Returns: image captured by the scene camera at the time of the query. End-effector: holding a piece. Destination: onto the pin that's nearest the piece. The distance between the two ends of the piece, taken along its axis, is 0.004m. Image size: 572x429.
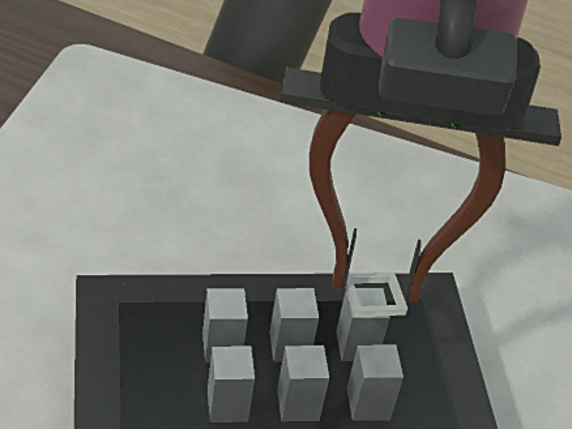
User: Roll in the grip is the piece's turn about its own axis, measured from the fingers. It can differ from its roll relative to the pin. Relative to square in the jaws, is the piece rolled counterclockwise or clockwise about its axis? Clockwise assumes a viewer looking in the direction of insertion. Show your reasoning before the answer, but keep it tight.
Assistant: Across its leading end, its midline runs from (348, 297) to (399, 296)
Square in the fingers, that would run from (348, 292) to (400, 301)
So it's rolled about 17° counterclockwise
So: counterclockwise
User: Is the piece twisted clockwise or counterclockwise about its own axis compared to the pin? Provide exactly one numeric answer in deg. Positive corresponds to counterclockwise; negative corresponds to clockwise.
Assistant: 3
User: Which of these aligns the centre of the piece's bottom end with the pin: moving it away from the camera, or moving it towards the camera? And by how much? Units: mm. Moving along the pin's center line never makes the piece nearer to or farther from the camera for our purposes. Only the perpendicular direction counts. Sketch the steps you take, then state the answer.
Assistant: Leading end at (374, 296), pin at (367, 302)
Gap along the axis ≈ 13.4 mm
Pushed straight on, it lands at (370, 312)
Its miss has a component of 8.6 px towards the camera
Scale that way ≈ 1.4 px/mm
Offset = 8.6 / 1.4 = 6.1 mm
So: 6.1 mm away
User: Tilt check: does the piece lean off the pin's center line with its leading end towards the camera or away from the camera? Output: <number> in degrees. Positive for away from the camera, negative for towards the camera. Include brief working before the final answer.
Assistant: If it were straight, the piece would be seen about 40° from end-on
It's seen about 47° from end-on
Its rear end leans 47 - 40 = 7° away from the camera, so its leading end points towards the camera
So: -7
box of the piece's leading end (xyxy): [342, 277, 406, 316]
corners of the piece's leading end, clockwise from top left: (342, 279), (392, 277), (406, 315), (354, 316)
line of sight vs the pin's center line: 40 degrees
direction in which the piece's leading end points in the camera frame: [-0.05, 0.80, 0.60]
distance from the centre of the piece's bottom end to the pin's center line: 6.7 mm
